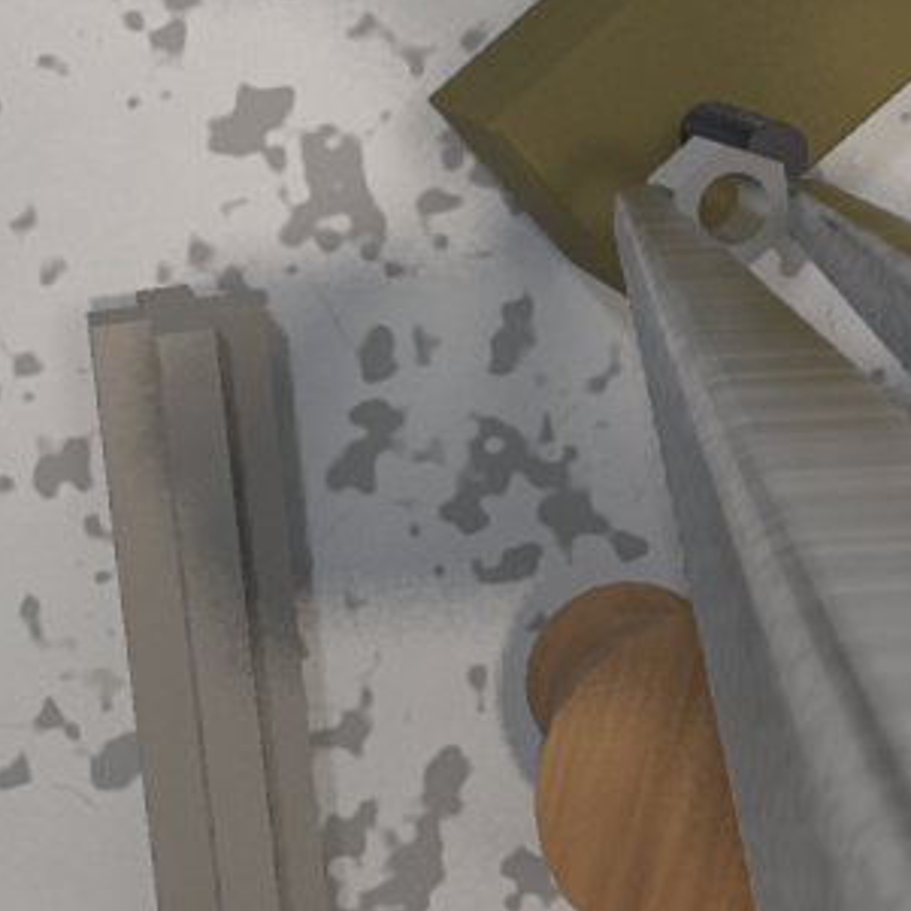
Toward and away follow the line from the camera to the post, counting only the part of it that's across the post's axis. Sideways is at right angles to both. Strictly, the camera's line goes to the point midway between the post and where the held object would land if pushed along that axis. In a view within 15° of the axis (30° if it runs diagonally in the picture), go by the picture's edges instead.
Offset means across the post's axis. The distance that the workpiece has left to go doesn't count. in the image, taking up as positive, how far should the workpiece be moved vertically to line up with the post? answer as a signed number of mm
+5.7 mm
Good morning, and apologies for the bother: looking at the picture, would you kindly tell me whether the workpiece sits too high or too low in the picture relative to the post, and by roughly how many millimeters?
Too low, by 5.7 mm
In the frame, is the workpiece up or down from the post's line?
It's down from the line in the frame.
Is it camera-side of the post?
Yes.
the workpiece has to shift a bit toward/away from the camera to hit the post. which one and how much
away, 5.3 mm
